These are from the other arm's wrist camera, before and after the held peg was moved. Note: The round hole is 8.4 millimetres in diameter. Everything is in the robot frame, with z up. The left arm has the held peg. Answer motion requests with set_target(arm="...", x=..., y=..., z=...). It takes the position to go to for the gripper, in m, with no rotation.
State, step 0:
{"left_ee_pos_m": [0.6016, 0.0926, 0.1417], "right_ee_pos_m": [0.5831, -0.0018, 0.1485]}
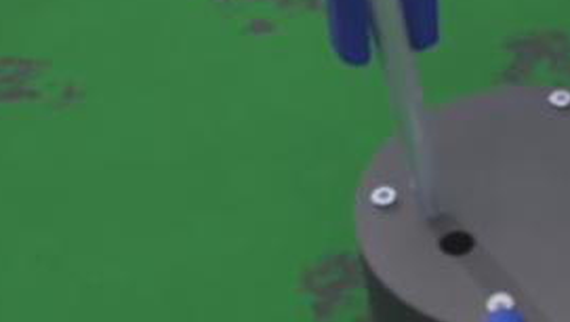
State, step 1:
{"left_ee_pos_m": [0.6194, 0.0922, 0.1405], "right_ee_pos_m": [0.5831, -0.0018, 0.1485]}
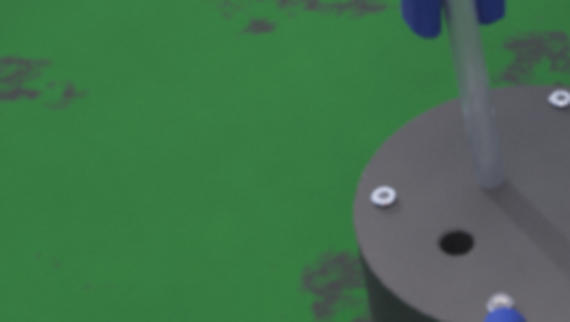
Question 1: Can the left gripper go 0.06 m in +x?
set_target(arm="left", x=0.6794, y=0.0922, z=0.1405)

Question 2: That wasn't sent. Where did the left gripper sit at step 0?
[0.6016, 0.0926, 0.1417]
